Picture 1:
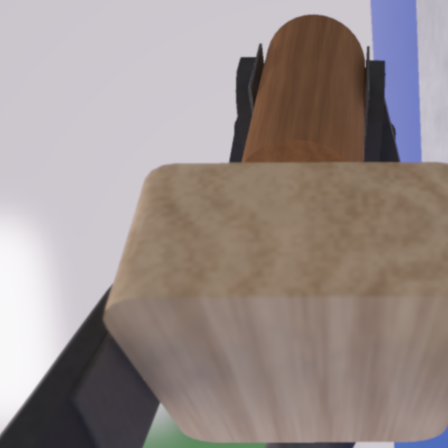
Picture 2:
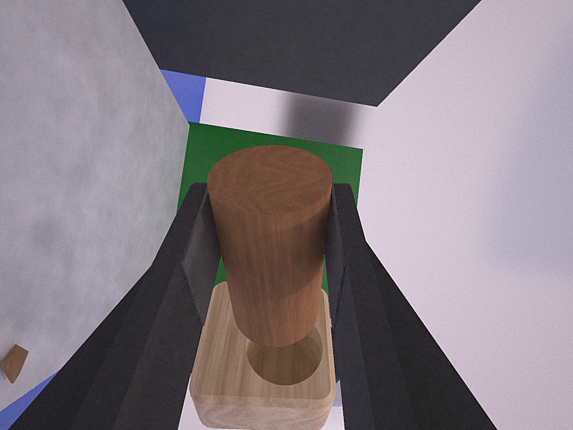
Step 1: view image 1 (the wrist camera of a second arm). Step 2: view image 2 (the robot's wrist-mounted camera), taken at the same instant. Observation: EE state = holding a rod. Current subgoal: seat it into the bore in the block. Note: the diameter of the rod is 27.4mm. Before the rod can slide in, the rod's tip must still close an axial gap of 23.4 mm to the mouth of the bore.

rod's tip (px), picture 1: (300,193)
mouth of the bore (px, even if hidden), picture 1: (277,279)
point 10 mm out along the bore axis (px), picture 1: (280,241)
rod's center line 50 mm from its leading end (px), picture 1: (315,68)
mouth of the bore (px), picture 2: (284,345)
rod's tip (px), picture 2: (276,306)
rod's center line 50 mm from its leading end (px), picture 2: (269,176)
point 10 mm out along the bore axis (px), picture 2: (285,330)
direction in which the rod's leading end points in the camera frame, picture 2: [0.01, 0.76, 0.65]
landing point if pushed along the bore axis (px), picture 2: (274,342)
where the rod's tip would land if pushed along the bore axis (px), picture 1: (297,277)

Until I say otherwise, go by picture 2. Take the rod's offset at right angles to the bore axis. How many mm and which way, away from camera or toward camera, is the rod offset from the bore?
0.6 mm away from the camera.

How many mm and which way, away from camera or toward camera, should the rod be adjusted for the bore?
0.6 mm toward the camera.

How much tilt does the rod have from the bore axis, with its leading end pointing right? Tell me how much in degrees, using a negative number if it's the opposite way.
+3

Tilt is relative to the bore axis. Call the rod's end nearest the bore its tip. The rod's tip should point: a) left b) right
a
